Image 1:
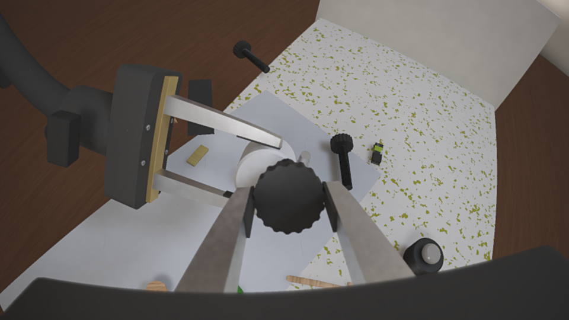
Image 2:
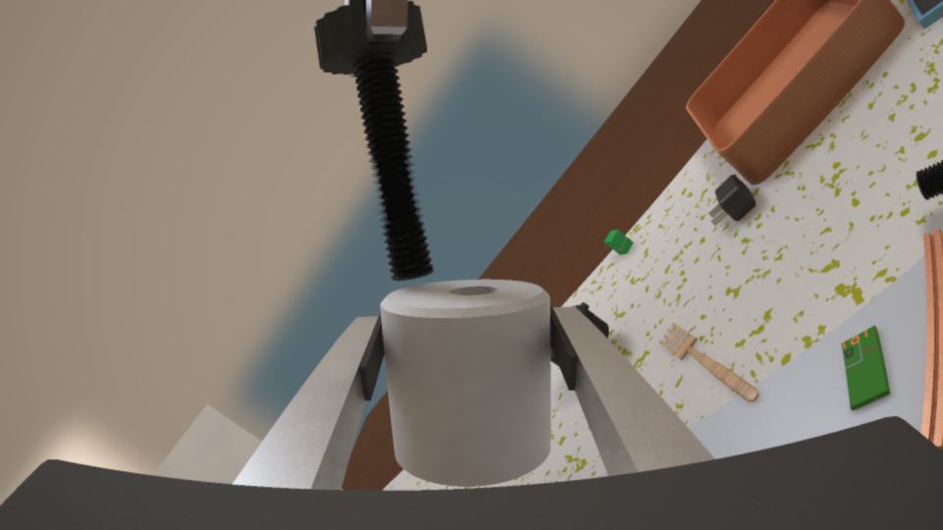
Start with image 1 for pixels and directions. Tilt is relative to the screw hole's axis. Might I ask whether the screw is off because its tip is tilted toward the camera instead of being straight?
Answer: No
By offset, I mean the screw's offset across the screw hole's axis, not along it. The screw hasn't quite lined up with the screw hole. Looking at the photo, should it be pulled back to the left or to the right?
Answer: It should be pulled back to the left.
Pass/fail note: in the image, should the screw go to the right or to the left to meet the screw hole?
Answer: To the left
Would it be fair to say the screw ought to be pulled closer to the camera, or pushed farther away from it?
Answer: pushed
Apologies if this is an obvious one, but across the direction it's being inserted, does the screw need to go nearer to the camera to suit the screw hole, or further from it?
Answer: further
